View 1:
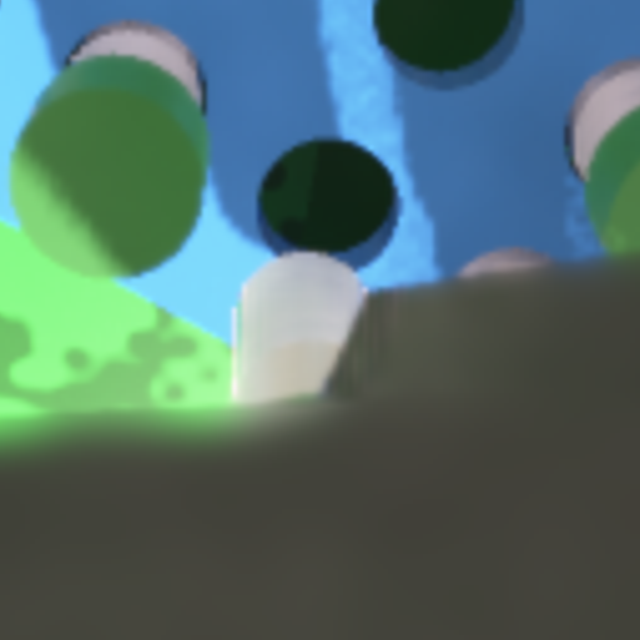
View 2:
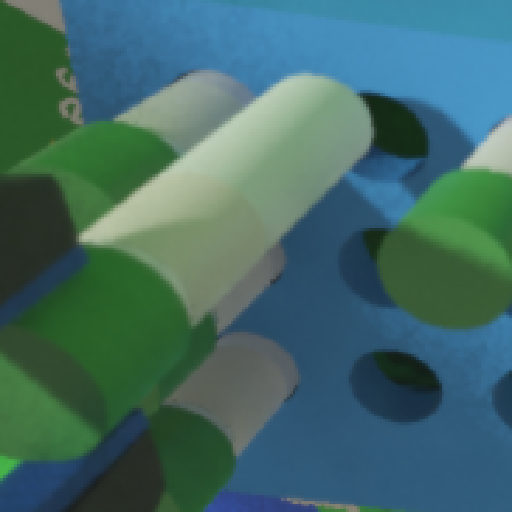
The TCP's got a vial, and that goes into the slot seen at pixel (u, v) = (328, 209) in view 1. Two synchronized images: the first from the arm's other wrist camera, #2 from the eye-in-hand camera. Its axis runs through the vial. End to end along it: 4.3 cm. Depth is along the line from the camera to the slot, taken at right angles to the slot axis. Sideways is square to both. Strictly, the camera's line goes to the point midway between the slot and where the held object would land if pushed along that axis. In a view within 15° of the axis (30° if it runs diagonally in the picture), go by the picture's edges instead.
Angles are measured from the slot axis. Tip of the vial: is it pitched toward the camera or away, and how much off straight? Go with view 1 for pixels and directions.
Away, 1.8°

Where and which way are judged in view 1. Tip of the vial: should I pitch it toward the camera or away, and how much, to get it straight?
Toward, 1.8°

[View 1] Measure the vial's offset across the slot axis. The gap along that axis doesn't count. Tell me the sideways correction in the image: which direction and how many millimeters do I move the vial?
Right, 2.5 mm

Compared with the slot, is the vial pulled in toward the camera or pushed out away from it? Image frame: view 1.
Pushed out

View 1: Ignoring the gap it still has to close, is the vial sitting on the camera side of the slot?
No
